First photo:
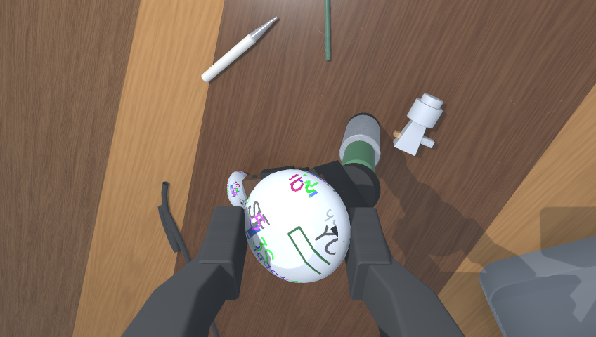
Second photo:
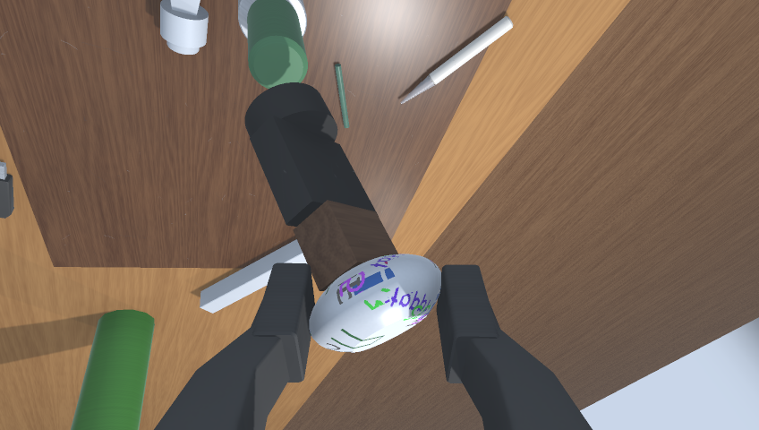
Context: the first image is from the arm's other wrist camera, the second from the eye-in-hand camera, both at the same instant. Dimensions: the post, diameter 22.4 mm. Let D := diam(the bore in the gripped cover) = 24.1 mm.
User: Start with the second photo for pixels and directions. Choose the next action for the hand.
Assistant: Swing the gripped cover's tail end 15 degrees to the left and 13 degrees nearer to the camera, pivoting on its leading end. Shift the gripped cover 4.5 mm nearer to the camera. Then slide it straight on.
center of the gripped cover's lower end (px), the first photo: (354, 188)
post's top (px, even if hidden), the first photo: (356, 177)
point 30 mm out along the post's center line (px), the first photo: (353, 200)
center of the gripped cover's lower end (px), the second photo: (285, 114)
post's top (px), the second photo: (278, 67)
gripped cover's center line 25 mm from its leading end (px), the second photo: (311, 168)
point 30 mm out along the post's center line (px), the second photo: (284, 111)
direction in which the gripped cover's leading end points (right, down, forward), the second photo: [-0.44, -0.81, 0.39]
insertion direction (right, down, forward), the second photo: [-0.21, -0.74, 0.64]
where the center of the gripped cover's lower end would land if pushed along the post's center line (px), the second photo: (280, 78)
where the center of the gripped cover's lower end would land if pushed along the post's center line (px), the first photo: (357, 170)
